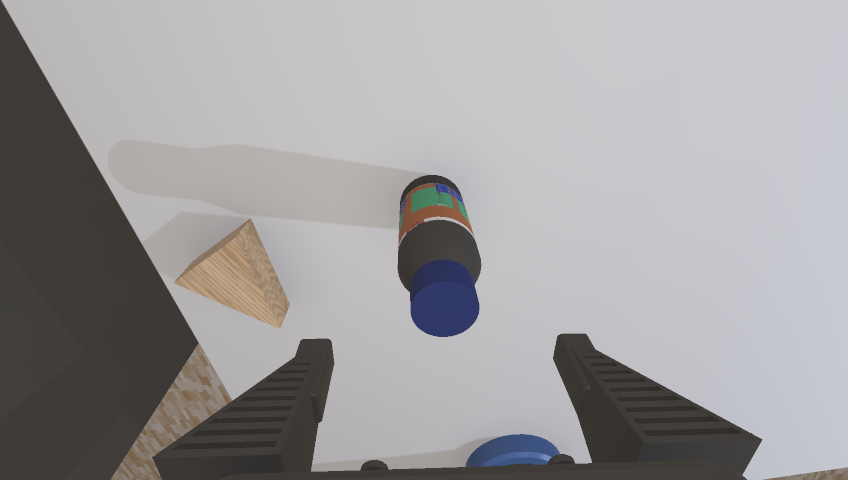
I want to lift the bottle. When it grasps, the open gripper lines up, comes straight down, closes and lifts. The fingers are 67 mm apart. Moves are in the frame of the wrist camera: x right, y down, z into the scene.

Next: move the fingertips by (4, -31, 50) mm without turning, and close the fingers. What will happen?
A finger catches its edge, and pushes it aside.

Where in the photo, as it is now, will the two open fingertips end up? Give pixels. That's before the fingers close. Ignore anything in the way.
(368, 245) and (526, 243)
